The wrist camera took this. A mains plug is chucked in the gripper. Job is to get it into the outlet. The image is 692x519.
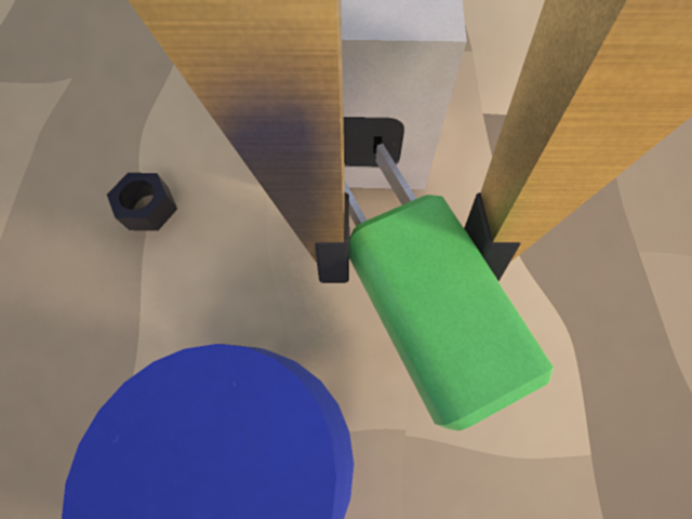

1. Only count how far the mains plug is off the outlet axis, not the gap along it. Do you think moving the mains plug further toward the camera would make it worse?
Yes
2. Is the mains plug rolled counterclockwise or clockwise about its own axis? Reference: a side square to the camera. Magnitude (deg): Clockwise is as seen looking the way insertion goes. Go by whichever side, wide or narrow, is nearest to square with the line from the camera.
clockwise, 18 deg
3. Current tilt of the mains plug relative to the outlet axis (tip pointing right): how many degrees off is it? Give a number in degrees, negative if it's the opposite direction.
-28
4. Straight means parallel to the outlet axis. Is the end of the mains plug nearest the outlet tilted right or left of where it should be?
left
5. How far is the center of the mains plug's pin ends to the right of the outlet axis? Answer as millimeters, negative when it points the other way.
0.6
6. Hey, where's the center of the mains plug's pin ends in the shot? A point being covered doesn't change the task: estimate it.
[355, 160]
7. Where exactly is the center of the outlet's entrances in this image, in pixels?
[354, 144]
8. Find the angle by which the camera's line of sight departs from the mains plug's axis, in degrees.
59 deg
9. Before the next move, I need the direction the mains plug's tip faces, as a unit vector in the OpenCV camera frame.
[-0.43, -0.84, 0.33]
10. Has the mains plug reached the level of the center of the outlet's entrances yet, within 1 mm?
no
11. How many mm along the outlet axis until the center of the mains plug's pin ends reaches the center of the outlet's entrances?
9.4 mm
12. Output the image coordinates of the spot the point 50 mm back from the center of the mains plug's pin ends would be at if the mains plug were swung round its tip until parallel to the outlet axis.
[346, 369]
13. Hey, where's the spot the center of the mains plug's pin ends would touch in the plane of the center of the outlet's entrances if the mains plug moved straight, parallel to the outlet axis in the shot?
[356, 130]
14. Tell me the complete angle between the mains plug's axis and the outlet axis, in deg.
28 deg
